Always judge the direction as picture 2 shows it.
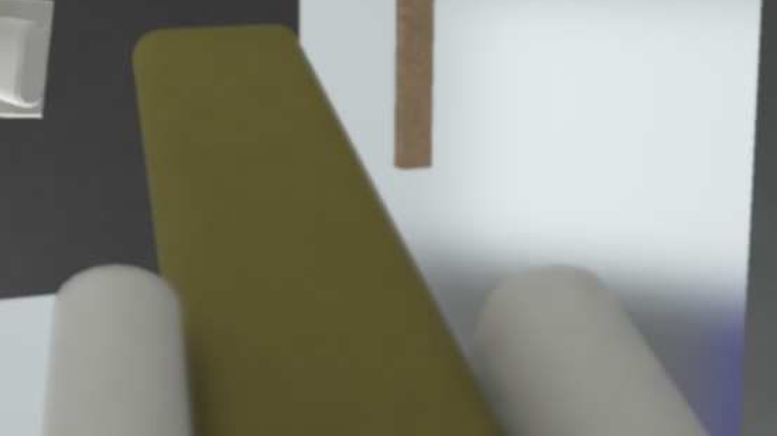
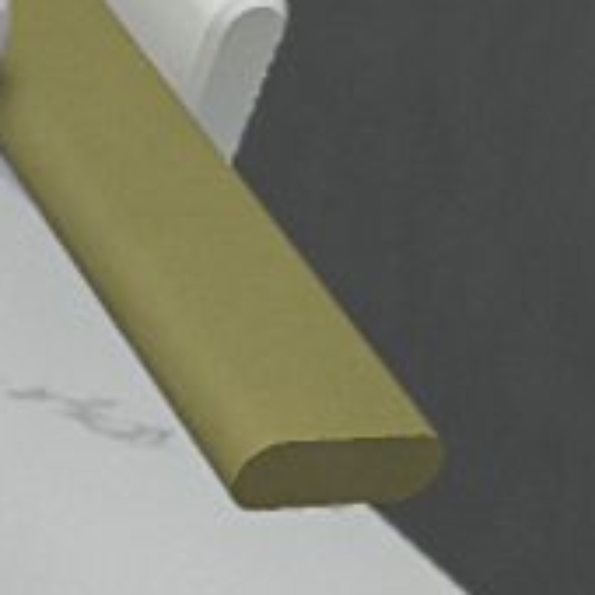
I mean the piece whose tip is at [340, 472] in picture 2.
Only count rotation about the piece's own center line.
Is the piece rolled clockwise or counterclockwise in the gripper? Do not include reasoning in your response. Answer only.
Clockwise
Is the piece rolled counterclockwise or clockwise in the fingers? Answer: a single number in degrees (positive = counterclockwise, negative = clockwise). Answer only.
-2
